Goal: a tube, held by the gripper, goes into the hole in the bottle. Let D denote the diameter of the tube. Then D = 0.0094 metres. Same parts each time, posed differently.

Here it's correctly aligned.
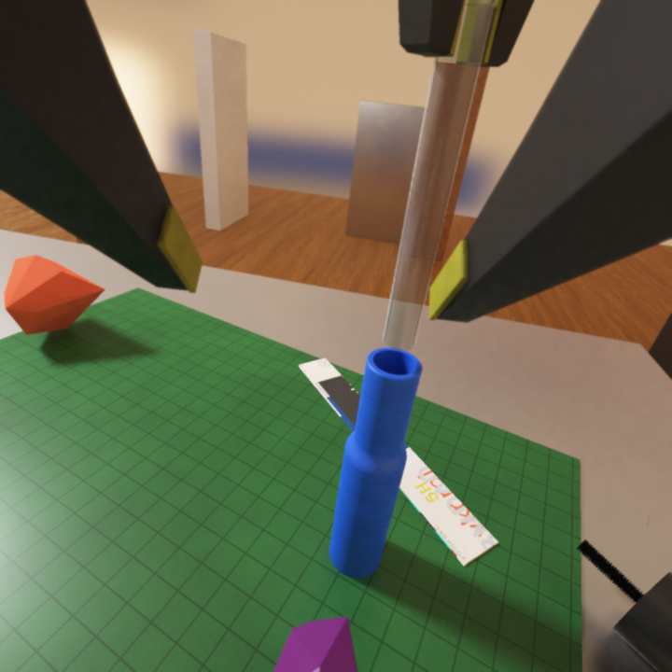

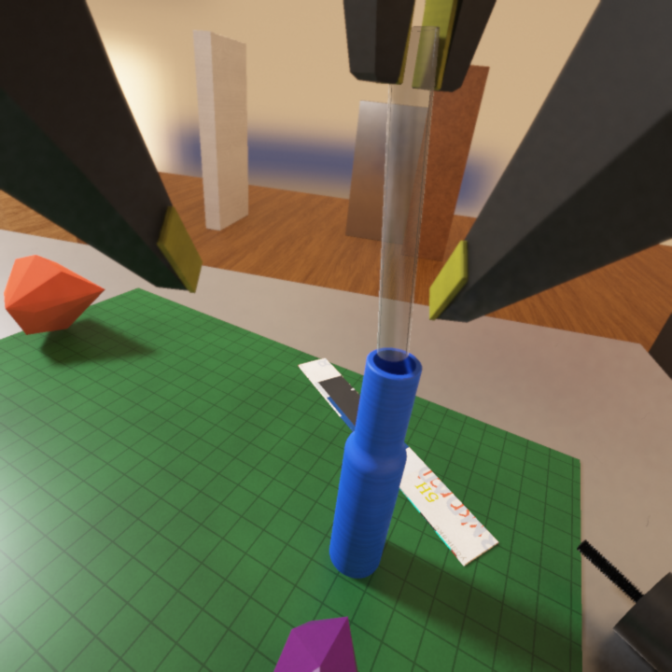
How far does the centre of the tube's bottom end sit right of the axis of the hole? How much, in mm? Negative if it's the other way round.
-1
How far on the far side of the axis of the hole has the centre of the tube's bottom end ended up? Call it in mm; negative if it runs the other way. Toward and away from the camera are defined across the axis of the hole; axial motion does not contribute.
+2
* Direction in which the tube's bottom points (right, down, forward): [0.02, 0.85, 0.53]
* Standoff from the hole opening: 2 mm

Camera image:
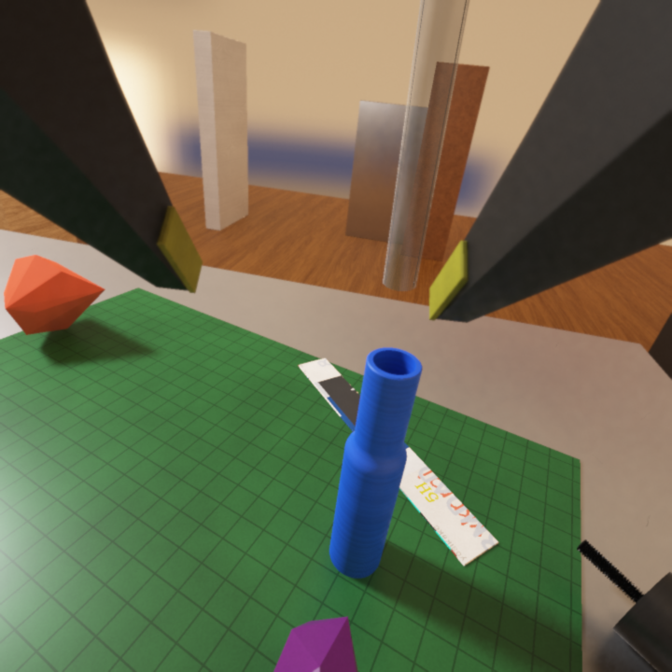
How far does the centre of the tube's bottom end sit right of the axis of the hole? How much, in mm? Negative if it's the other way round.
-3
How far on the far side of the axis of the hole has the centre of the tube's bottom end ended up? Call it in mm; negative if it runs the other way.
+6
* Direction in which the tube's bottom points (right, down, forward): [-0.05, 0.82, 0.57]
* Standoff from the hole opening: 22 mm

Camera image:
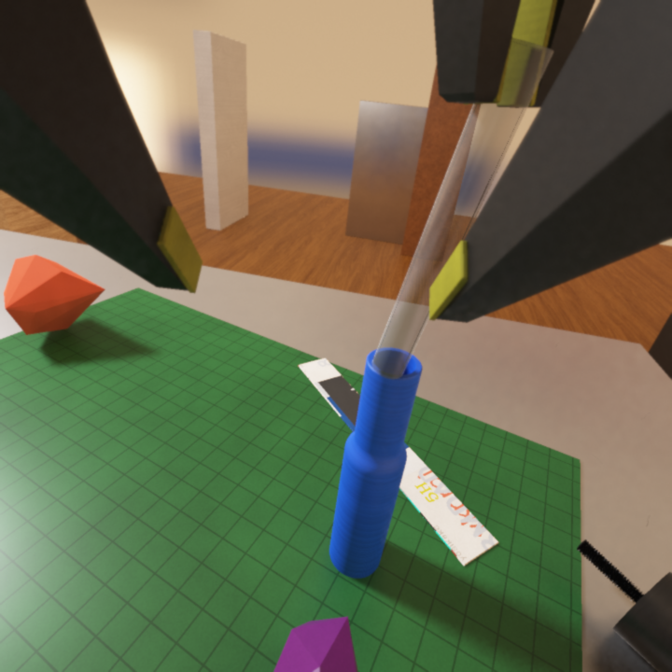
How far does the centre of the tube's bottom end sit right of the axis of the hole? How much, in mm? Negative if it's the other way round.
-2
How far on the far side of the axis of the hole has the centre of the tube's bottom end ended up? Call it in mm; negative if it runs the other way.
-5
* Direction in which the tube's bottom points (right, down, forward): [-0.23, 0.77, 0.59]
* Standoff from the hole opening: 1 mm

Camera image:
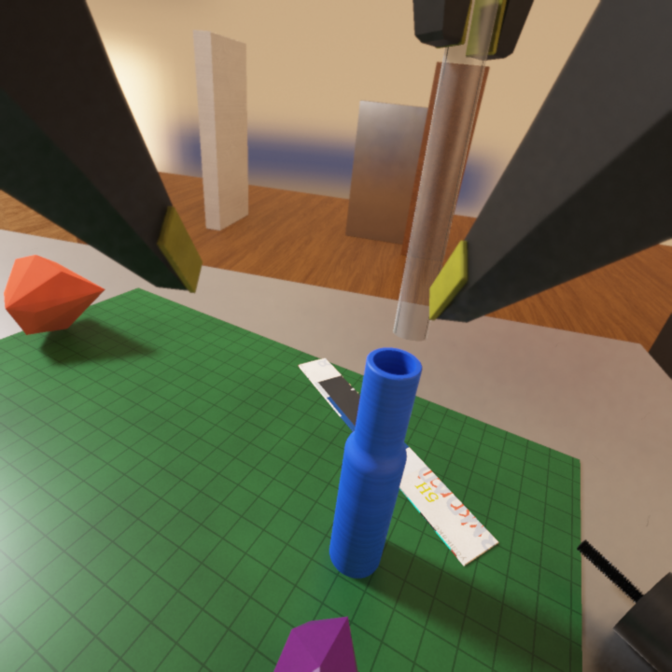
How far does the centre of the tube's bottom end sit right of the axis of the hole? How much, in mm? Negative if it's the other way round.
+3
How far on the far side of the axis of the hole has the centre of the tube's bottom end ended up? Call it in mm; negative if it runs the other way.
-2
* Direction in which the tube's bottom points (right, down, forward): [-0.12, 0.94, 0.33]
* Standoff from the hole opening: 11 mm

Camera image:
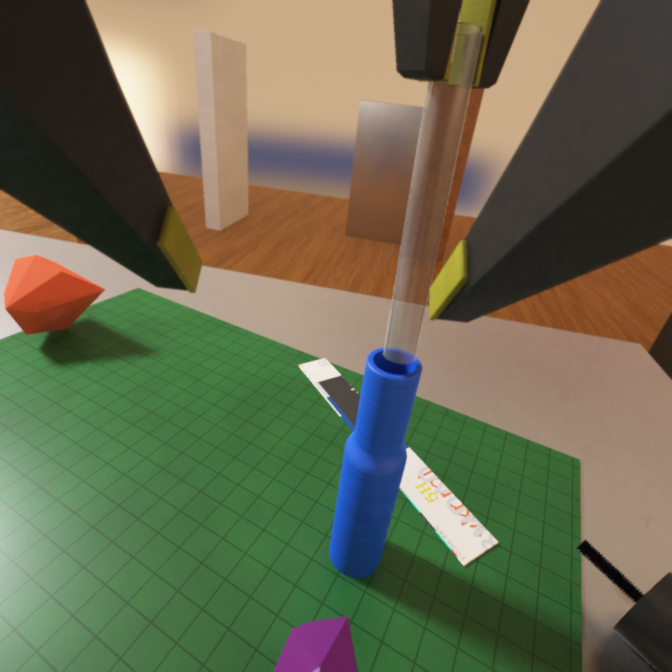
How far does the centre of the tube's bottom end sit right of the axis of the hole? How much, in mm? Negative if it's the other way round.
+1
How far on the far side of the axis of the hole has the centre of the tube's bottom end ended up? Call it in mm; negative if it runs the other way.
-2
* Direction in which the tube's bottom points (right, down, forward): [-0.09, 0.90, 0.43]
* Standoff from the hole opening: 4 mm

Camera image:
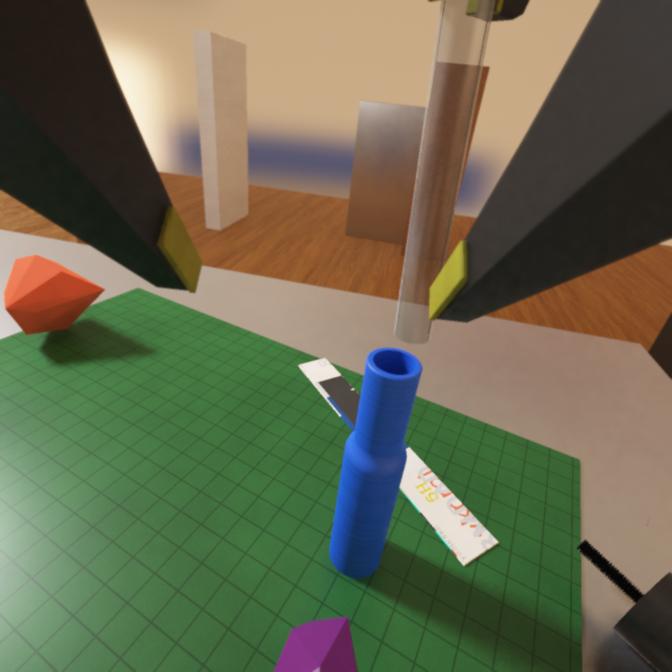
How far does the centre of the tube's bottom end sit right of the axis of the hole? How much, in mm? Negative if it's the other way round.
+3
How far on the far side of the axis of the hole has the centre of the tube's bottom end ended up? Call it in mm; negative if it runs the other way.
-9
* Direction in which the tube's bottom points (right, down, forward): [-0.06, 0.89, 0.46]
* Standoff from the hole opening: 15 mm

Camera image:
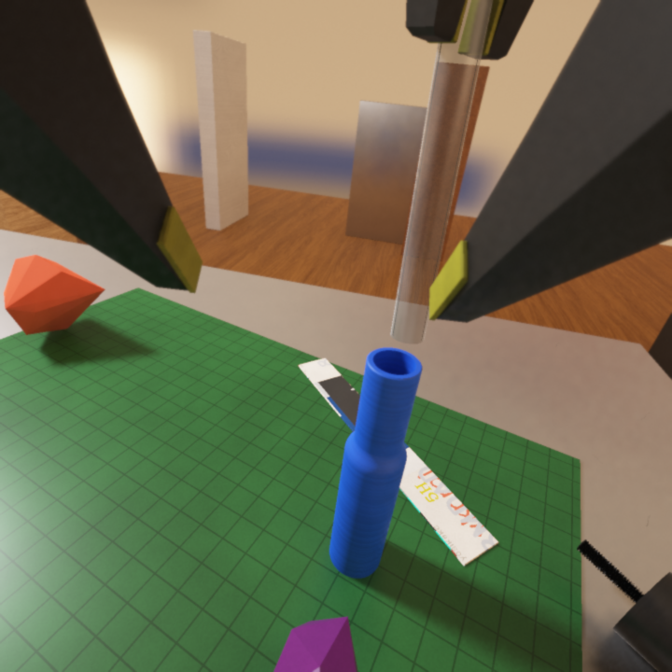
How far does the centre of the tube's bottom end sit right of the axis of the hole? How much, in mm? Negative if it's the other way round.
+2
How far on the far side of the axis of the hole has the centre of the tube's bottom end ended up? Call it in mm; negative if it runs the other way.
-1
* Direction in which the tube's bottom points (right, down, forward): [-0.09, 0.91, 0.41]
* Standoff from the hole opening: 10 mm
